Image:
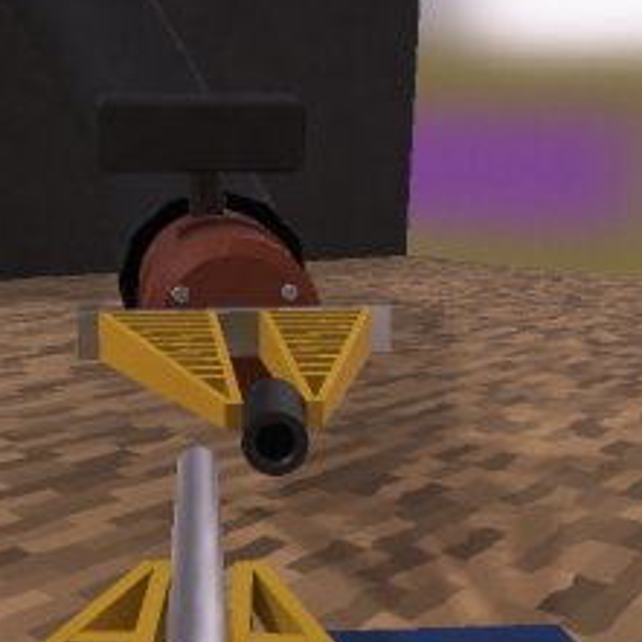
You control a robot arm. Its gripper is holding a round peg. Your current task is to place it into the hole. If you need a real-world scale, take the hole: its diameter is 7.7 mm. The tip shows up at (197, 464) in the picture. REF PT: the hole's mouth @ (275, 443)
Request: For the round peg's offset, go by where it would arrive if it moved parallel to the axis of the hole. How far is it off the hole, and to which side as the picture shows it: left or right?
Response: 14.2 mm to the left
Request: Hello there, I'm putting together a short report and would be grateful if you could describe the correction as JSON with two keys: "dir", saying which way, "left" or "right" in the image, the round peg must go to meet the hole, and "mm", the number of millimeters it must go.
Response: {"dir": "right", "mm": 14.2}
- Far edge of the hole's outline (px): (274, 462)
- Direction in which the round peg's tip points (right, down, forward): [-0.06, -0.13, 0.99]
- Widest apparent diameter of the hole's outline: 39 px
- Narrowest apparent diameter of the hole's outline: 38 px
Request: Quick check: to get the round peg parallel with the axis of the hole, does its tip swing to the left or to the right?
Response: Right
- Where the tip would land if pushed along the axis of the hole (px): (203, 431)
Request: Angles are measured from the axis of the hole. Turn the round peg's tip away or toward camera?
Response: toward
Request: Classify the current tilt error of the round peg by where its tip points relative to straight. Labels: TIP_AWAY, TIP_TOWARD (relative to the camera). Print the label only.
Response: TIP_AWAY
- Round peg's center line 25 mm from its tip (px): (197, 517)
